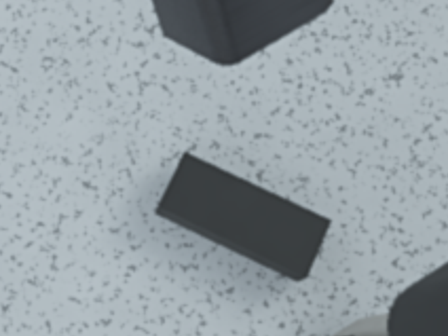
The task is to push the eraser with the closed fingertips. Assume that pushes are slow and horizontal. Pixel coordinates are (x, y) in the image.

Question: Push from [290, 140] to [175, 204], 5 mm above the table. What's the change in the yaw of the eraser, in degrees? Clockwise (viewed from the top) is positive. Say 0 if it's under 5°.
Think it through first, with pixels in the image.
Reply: In the image, it goes mostly left.
The center of mass is at [241, 216].
The push's line passes above the center of mass.
Pushing left, above the center of mass, turns it counterclockwise.
Answer: -43
